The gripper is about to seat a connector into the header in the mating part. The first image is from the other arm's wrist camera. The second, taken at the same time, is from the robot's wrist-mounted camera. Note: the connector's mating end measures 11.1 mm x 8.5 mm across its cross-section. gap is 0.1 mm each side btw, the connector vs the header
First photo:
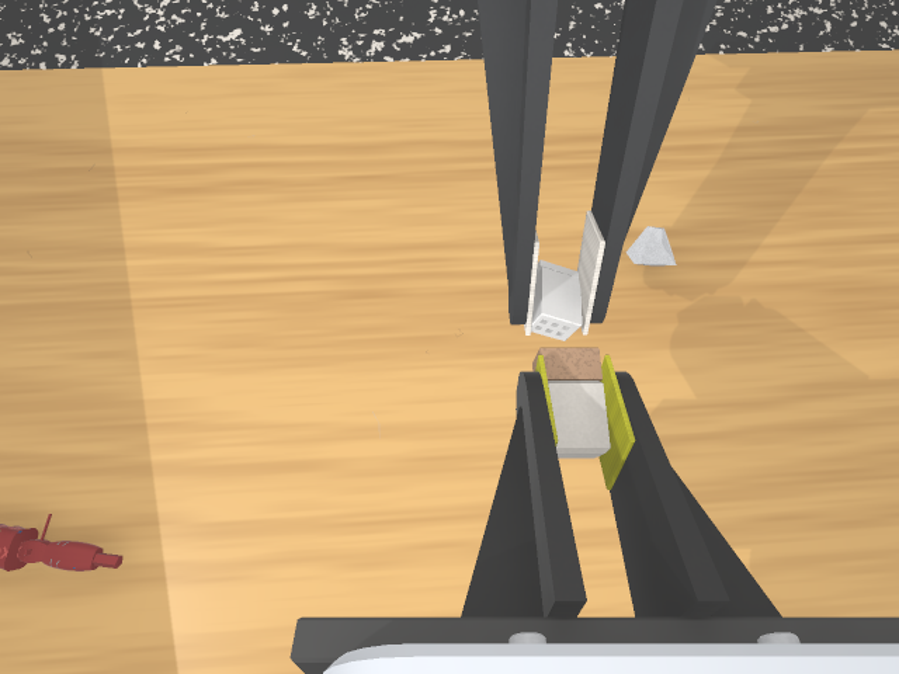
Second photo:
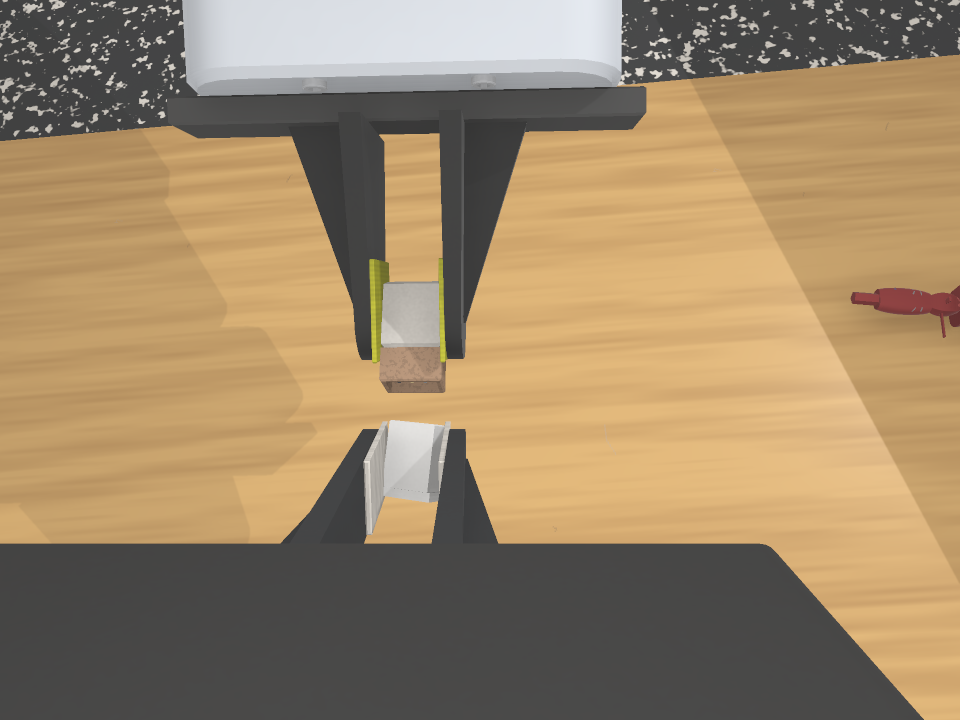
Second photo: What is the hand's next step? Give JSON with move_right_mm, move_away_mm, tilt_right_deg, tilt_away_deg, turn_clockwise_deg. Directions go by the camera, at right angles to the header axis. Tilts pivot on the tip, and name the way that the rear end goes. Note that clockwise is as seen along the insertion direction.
{"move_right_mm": -1.8, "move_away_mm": -2.3, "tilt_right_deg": 5, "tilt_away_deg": -12, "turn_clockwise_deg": 18}

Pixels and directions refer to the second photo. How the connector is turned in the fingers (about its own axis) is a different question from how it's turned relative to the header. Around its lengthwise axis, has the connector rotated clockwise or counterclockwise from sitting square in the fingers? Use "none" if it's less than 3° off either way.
counterclockwise

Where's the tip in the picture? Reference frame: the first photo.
(553, 328)

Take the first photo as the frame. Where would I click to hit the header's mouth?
(564, 354)

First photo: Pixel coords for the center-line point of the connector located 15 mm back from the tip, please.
(553, 281)

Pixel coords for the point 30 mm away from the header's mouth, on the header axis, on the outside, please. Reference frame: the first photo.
(554, 246)

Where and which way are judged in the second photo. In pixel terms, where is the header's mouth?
(413, 387)

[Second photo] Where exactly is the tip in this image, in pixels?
(420, 422)

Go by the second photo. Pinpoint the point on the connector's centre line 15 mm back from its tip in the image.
(412, 489)

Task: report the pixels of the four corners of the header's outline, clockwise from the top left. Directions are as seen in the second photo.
(385, 382), (436, 381), (439, 391), (391, 392)

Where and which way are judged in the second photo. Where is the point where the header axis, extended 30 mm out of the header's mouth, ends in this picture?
(409, 522)

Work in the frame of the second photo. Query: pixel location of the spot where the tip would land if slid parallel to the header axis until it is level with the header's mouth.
(420, 390)

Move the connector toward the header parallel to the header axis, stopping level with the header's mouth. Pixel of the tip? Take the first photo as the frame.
(556, 357)
